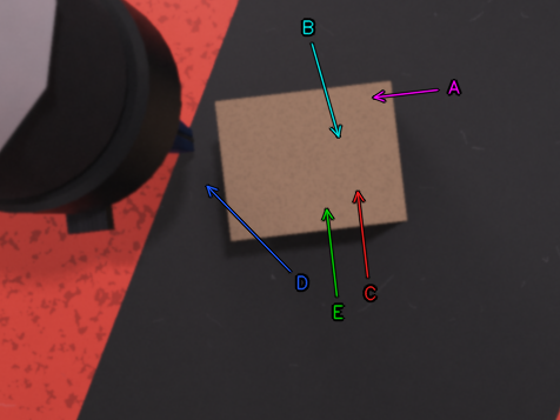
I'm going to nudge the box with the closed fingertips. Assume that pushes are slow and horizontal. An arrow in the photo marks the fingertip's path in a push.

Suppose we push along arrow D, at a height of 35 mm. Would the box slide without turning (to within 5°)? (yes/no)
no
